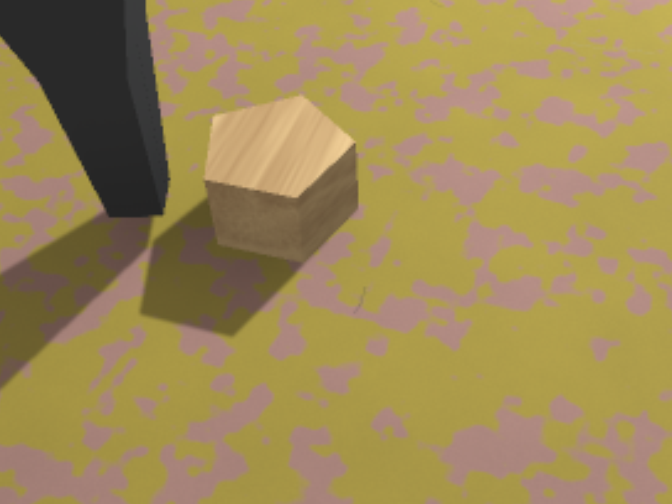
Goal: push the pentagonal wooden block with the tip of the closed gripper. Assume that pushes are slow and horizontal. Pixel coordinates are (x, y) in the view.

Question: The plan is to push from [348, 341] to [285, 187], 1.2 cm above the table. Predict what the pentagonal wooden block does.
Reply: It slides along with almost no turn.

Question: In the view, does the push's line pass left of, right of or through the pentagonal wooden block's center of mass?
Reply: Through it

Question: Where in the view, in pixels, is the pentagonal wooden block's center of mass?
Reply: [278, 178]

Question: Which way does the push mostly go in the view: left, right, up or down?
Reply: up
